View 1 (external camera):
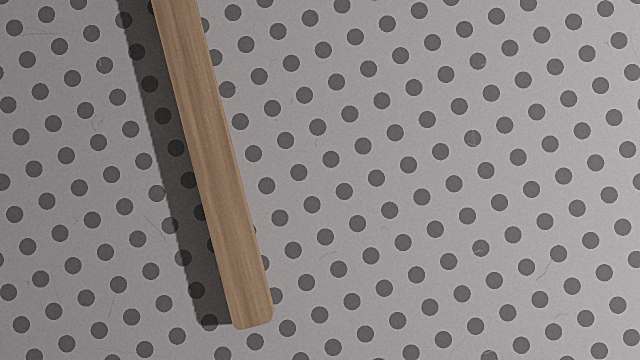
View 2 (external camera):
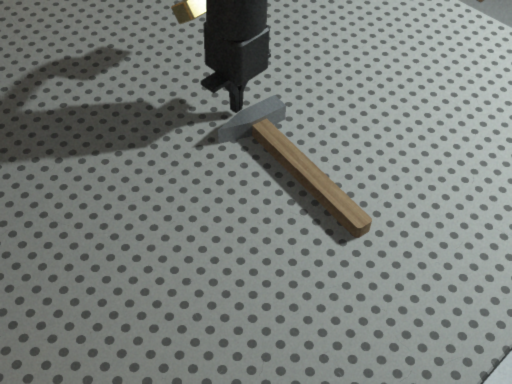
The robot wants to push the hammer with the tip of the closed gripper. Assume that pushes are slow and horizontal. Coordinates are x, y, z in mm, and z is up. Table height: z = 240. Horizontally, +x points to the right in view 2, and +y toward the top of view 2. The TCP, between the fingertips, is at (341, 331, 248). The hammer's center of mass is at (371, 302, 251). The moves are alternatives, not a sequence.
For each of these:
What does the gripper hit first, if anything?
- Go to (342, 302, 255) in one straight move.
The hammer
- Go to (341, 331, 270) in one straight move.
Nothing
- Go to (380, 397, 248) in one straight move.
Nothing
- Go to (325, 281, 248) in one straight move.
The hammer
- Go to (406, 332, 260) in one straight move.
The hammer
